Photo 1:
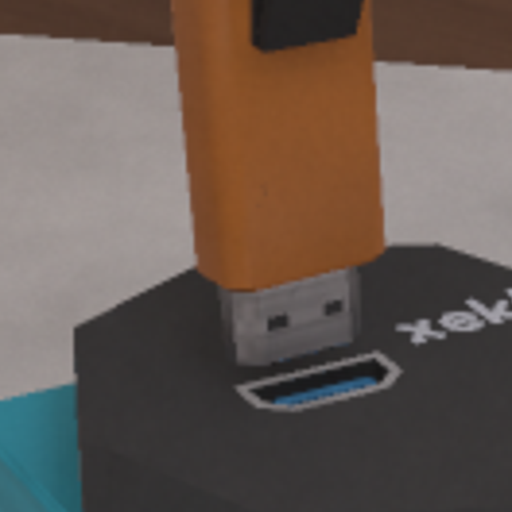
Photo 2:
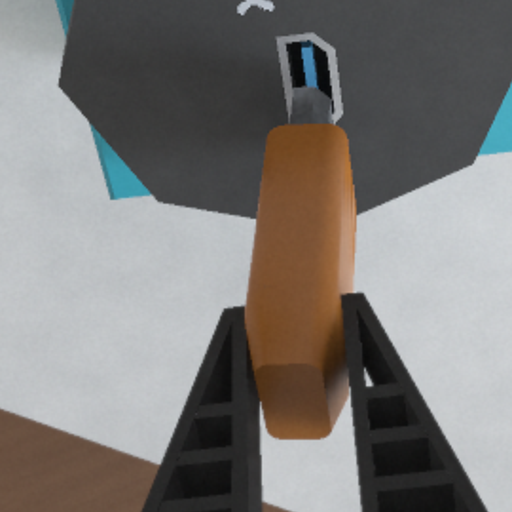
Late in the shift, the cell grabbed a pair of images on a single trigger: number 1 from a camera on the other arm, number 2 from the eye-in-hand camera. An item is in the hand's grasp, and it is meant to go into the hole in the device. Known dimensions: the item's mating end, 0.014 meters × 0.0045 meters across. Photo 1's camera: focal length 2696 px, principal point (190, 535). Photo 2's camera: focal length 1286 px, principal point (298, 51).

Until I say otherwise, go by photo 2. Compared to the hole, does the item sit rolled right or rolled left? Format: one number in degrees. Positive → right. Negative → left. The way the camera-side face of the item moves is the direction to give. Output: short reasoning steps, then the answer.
Across its tip, its midline runs from (300, 127) to (334, 126)
Matched to the hole, that would run from (300, 127) to (334, 126)
So it's rolled about 0°
Answer: 0
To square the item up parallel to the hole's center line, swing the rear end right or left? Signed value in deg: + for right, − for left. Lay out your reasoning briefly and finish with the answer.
Tip at (317, 126)
30 mm back along its center line: (302, 305)
If it were straight, that would be at (332, 298)
The difference has a component of 31.5 px left
At about 8.94 px/mm, that's 31.5 / 8.94 = 3.5 mm
Its rear end leans asin(3.5 / 30) = 7° that way, so its tip points right
Answer: 7
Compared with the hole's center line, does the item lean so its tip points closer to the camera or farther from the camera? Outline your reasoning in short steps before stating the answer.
Tip at (317, 126)
30 mm back along its center line: (302, 305)
If it were straight, that would be at (332, 298)
The difference has a component of 5.7 px farther from the camera
At about 6.23 px/mm, that's 5.7 / 6.23 = 0.9 mm
Its rear end leans asin(0.9 / 30) = 2° that way, so its tip points closer to the camera
Answer: closer
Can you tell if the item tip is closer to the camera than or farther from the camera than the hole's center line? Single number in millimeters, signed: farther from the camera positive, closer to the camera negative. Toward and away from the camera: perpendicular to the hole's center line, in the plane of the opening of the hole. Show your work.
Photo 2: tip at (317, 126), hole at (311, 85)
Photo 1: tip at (298, 348), hole at (324, 384)
Let g be the gap along the axis, d the offset away from photo 2's camera, and s the offset to the right in photo 2
s ≈ 0.2 mm
In photo 2 it looks 5.4 mm out along the axis: 0.61 g + 0.79 d = 5.4
In photo 1 it looks 3.6 mm out along the axis: 0.88 g - 0.21 d - 0.42 s = 3.6
Solving: g = 4.9 mm, d = 3.0 mm
Answer: 3.0
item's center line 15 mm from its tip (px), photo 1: (286, 206)
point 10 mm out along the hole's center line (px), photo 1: (325, 295)
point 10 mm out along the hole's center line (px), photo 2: (316, 133)
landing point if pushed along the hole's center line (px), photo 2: (315, 103)
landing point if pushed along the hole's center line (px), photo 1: (298, 391)
